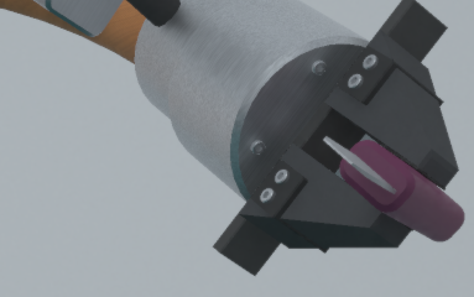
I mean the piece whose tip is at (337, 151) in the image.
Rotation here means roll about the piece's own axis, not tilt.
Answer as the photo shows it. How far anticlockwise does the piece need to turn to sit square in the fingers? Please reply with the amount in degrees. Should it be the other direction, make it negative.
+5.0

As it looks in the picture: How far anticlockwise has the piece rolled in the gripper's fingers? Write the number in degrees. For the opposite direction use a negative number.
-5.0
